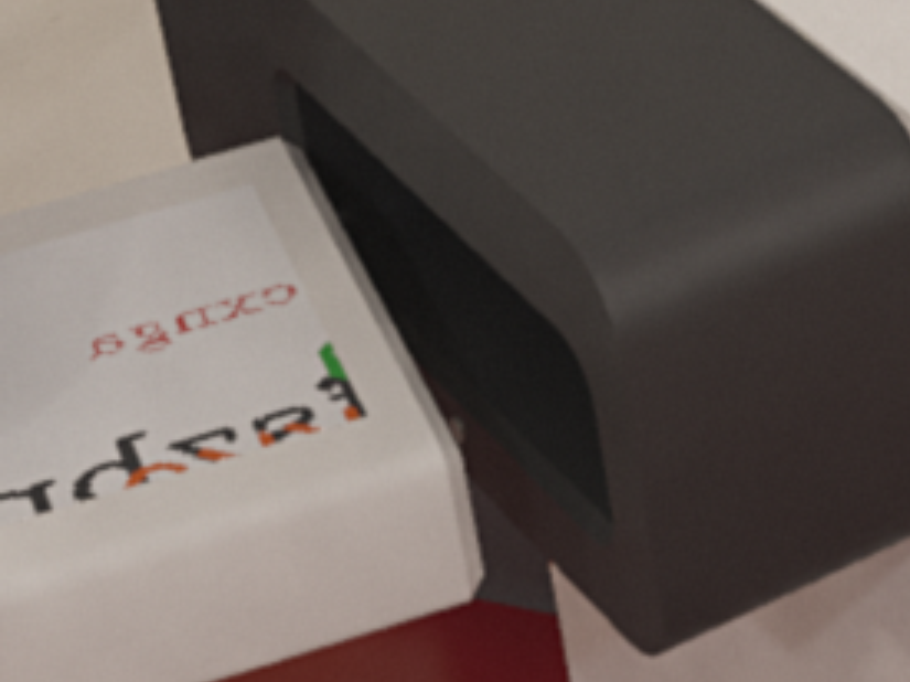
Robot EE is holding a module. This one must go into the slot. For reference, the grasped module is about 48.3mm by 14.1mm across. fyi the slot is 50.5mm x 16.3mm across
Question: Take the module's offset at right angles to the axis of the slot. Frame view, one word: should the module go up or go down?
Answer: up
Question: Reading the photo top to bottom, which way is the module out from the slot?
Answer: Toward the bottom
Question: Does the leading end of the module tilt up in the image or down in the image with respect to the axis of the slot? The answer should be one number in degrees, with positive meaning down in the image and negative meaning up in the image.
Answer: 6
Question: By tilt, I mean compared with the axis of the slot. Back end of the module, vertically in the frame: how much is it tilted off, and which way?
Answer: 6°, up
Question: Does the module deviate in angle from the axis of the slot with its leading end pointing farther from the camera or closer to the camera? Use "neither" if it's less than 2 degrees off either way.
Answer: Closer
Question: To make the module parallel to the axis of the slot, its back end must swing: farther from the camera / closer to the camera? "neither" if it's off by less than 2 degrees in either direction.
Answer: Closer
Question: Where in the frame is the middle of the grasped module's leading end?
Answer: (387, 353)
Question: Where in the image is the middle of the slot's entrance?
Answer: (435, 298)
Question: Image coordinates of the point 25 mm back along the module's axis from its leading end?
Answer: (61, 450)
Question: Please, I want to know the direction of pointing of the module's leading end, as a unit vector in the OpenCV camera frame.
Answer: [0.92, -0.27, 0.29]
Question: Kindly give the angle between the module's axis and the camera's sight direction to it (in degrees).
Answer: 82 degrees
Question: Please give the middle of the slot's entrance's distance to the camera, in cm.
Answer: 34.9 cm
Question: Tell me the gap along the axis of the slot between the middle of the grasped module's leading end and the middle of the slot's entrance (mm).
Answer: 4.4 mm
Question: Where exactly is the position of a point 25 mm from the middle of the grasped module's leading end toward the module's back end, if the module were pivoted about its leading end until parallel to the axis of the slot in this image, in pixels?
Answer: (80, 483)
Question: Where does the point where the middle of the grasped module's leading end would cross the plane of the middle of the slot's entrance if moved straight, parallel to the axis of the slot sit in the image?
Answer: (439, 331)
